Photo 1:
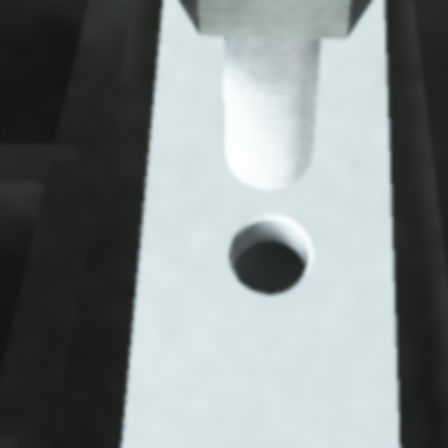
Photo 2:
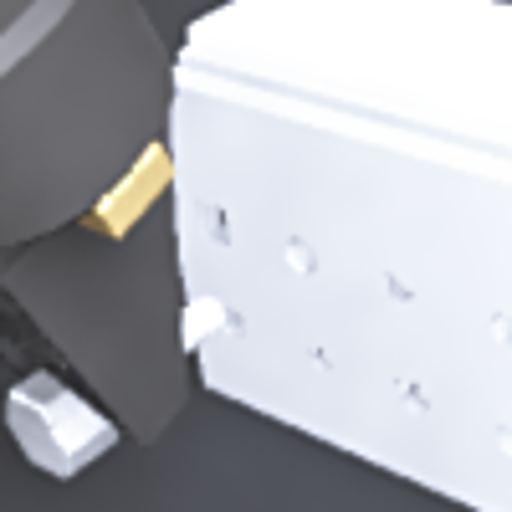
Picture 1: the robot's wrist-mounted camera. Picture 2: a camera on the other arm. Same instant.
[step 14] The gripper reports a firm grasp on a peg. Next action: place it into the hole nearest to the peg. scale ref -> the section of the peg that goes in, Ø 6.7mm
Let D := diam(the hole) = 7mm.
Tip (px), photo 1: (270, 149)
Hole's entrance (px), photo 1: (270, 254)
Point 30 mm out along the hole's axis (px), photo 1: (275, 106)
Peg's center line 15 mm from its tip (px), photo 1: (272, 51)
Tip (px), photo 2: (211, 312)
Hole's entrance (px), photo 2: (301, 255)
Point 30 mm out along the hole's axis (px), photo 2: (187, 331)
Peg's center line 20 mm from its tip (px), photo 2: (131, 369)
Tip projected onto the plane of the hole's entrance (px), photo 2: (301, 252)
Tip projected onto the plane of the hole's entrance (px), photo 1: (267, 262)
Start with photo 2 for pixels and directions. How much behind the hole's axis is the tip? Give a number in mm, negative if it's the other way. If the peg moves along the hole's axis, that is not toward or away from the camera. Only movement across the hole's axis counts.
-1
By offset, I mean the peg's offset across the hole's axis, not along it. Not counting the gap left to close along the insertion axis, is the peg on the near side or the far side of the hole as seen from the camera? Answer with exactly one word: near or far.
near
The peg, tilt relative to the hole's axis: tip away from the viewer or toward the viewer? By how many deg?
1.3° toward
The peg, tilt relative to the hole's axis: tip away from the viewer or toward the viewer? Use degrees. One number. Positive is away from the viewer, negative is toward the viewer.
-1.3
